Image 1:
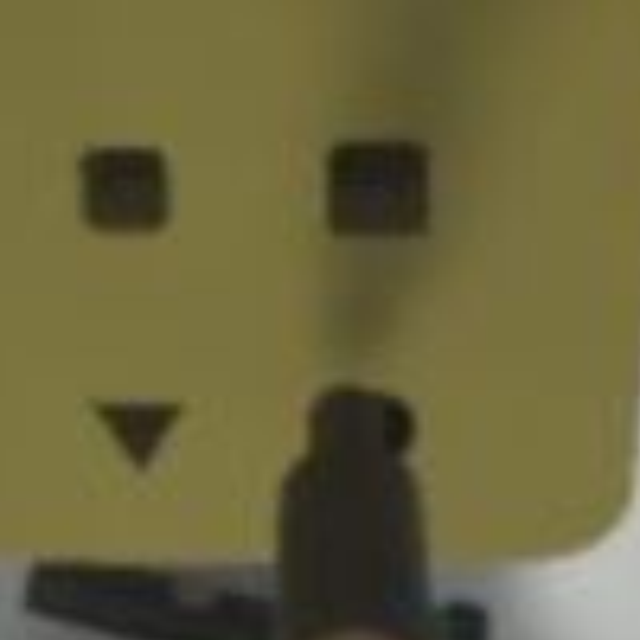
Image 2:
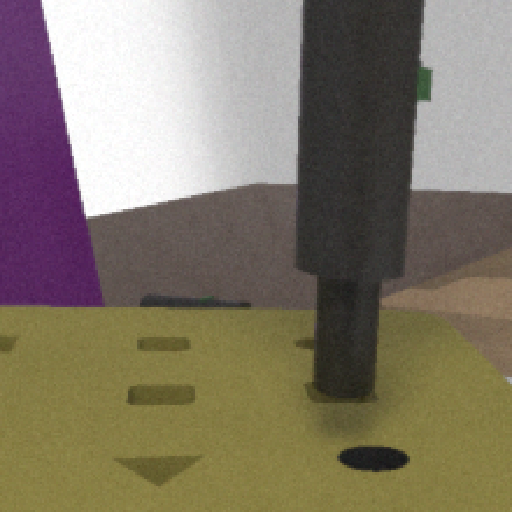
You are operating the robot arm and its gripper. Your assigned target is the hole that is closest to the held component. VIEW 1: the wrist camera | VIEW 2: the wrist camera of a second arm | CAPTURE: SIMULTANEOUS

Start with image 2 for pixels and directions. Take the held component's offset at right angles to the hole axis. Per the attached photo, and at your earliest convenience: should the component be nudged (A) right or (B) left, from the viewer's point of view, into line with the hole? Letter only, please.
A
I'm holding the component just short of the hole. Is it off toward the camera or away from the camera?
It's off away from the camera.
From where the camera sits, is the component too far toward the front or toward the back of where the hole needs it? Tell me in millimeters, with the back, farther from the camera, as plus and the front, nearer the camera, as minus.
+4.9 mm
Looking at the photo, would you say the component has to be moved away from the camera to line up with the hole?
No
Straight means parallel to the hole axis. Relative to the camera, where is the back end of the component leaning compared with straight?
Toward the camera
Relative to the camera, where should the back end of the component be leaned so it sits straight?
Away from the camera
